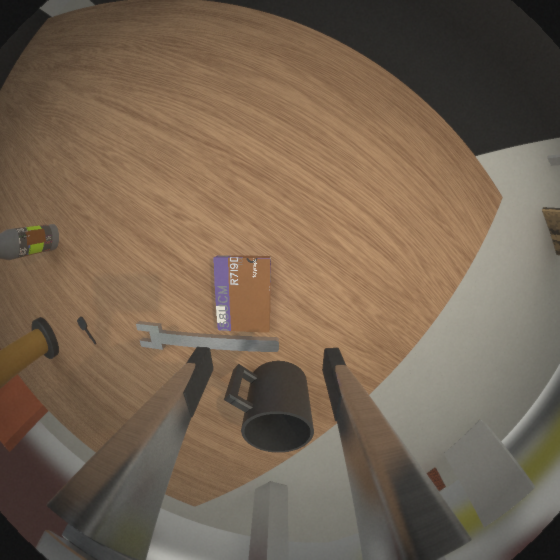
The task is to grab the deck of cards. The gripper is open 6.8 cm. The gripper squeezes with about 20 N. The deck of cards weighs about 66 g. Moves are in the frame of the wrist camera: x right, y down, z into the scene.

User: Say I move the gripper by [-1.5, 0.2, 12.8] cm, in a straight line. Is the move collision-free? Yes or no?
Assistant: No

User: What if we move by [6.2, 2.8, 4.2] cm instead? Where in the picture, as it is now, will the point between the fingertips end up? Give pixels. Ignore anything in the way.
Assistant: [345, 372]

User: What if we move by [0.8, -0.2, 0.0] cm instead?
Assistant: [279, 358]

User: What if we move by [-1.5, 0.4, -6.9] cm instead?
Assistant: [211, 435]

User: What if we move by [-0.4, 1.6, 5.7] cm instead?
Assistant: [265, 355]

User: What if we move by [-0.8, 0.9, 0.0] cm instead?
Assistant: [254, 374]

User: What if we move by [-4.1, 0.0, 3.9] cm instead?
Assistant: [217, 342]

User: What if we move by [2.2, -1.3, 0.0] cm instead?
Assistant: [304, 340]

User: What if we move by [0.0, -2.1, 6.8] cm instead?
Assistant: [270, 311]
